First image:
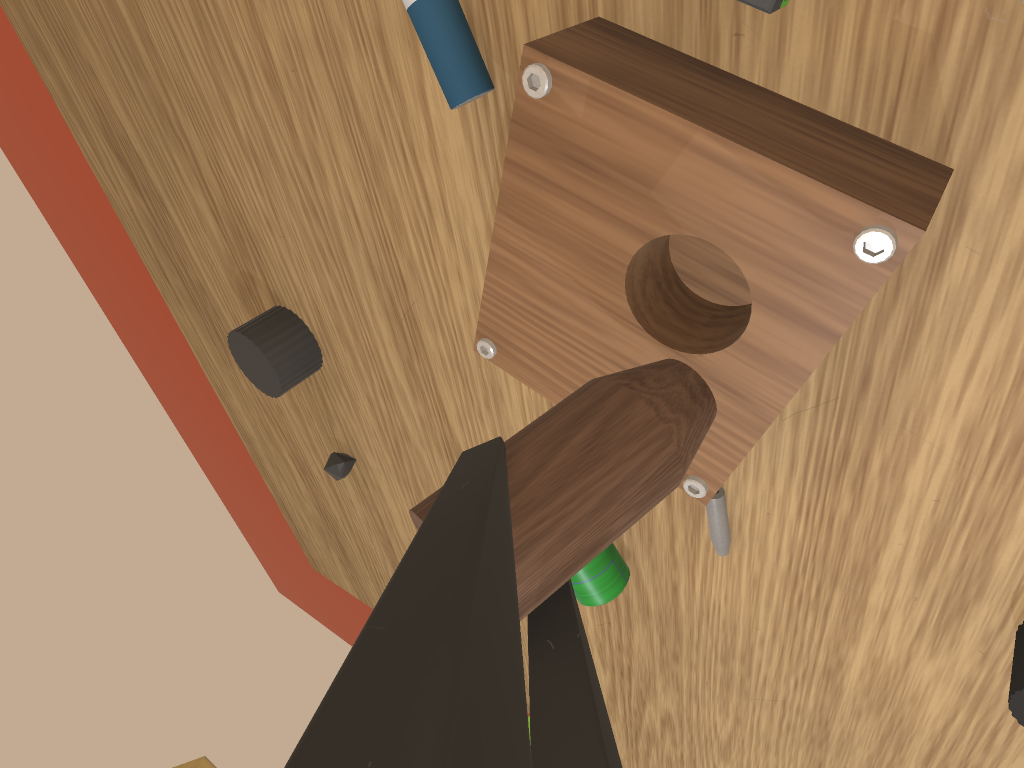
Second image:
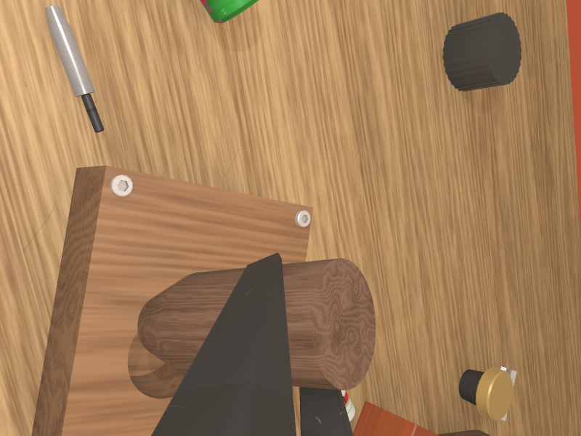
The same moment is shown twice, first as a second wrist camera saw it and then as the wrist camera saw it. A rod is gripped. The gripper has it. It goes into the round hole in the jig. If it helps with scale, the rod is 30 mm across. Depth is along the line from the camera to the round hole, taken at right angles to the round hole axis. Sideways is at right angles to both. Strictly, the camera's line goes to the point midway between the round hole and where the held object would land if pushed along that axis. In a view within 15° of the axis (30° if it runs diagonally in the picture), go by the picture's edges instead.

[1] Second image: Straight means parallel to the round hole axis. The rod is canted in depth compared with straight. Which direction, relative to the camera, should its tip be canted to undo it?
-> Away from the camera
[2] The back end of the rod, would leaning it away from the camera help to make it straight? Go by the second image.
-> No
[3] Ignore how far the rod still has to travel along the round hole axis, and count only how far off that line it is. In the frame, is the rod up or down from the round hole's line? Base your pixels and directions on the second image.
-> It's up from the line in the frame.
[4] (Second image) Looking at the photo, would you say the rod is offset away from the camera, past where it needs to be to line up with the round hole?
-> No
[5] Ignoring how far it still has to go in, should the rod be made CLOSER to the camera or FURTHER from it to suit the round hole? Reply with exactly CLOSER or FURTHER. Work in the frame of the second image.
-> FURTHER
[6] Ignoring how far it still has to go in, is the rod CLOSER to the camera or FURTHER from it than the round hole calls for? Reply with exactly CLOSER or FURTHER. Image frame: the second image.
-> CLOSER
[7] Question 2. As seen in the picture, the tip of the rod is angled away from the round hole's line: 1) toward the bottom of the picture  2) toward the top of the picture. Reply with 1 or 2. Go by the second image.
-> 1
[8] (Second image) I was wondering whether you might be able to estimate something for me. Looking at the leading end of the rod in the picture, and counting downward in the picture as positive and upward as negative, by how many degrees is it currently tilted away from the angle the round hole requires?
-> +18°
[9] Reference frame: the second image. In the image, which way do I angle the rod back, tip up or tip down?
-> Tip up
